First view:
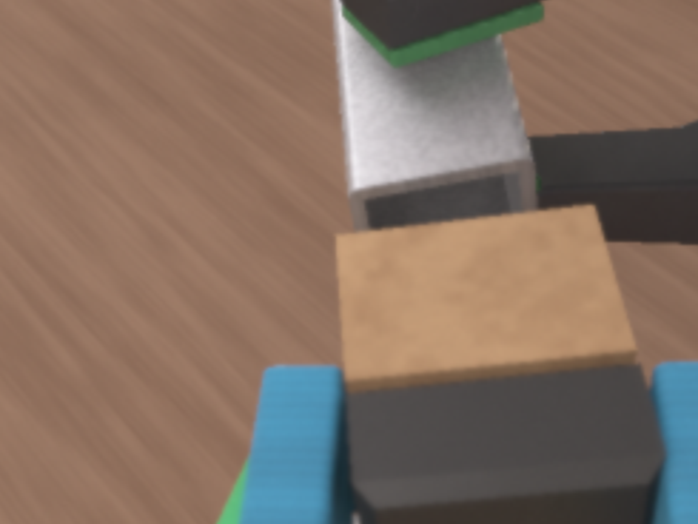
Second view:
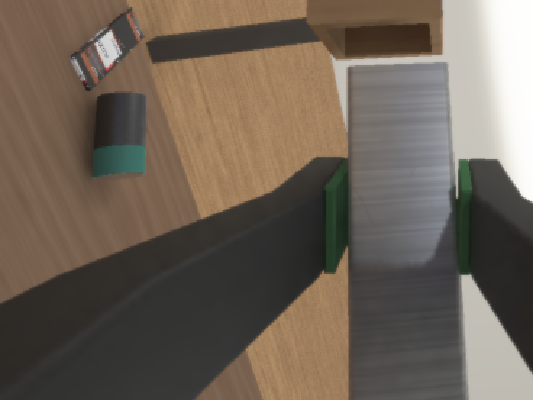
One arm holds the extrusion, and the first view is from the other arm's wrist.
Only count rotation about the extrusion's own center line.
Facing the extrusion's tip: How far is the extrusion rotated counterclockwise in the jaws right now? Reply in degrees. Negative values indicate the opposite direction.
+4.1
